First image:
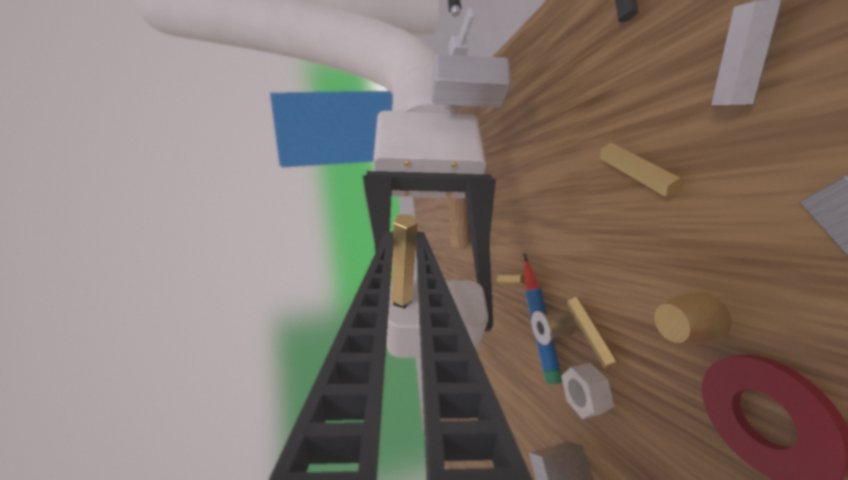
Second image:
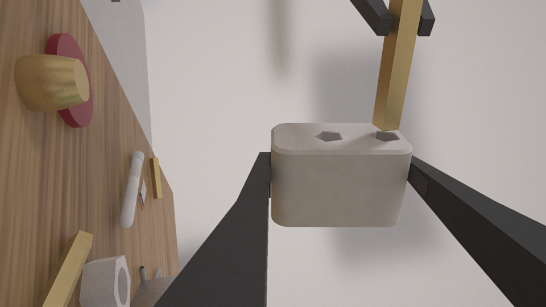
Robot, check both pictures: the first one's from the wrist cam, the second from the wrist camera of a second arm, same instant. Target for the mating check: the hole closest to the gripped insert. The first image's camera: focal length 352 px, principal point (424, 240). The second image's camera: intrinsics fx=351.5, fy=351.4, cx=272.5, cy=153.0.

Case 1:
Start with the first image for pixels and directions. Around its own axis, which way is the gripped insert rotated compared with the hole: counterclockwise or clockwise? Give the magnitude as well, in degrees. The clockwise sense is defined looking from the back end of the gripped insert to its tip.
clockwise, 14 degrees
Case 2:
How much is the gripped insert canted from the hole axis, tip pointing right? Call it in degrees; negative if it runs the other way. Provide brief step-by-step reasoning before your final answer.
Tip at (401, 297)
50 mm back along its center line: (405, 223)
If it were straight, that would be at (402, 232)
The difference has a component of 2.5 px right
At about 2.25 px/mm, that's 2.5 / 2.25 = 1.1 mm
Its back end leans asin(1.1 / 50) = 1° that way, so its tip points left
Final answer: -1
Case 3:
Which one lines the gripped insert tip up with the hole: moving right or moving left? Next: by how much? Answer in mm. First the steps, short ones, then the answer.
Tip at (401, 297), hole at (402, 299)
Gap along the axis ≈ 4.0 mm
Pushed straight in, it lands at (401, 302)
Its miss has a component of 0.8 px left
Scale that way ≈ 1.82 px/mm
Offset = 0.8 / 1.82 = 0.4 mm
Final answer: right, 0.4 mm
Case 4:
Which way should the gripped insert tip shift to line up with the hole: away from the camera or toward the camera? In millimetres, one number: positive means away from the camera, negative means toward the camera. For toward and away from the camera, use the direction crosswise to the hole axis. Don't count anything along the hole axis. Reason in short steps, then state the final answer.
The first image: tip at (401, 297), hole at (402, 299)
The second image: tip at (386, 125), hole at (384, 135)
Let g be the gap along the axis, d the offset away from the first image's camera, and s the offset to the right in the first image
s ≈ -0.4 mm
In the first image it looks 1.0 mm out along the axis: 0.57 g + 0.83 d = 1.0
In the second image it looks 4.3 mm out along the axis: 0.93 g - 0.35 d - 0.12 s = 4.3
Solving: g = 4.0 mm, d = -1.5 mm
Final answer: 1.5
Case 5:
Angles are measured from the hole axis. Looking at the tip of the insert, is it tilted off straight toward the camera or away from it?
Toward
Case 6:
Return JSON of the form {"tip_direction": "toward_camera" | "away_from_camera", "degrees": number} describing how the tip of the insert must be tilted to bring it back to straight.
{"tip_direction": "away_from_camera", "degrees": 7}
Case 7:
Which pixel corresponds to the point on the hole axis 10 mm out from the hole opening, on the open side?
(402, 289)
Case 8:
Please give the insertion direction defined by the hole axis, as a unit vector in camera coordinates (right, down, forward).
[-0.06, 0.70, 0.72]
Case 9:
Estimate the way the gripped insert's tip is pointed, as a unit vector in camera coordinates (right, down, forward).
[-0.07, 0.77, 0.63]
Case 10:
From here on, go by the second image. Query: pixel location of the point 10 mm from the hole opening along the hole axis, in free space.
(388, 112)
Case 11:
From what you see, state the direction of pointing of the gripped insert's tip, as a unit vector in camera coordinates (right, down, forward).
[0.02, 0.85, 0.53]
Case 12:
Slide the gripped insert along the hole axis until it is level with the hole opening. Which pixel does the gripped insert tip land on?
(384, 134)
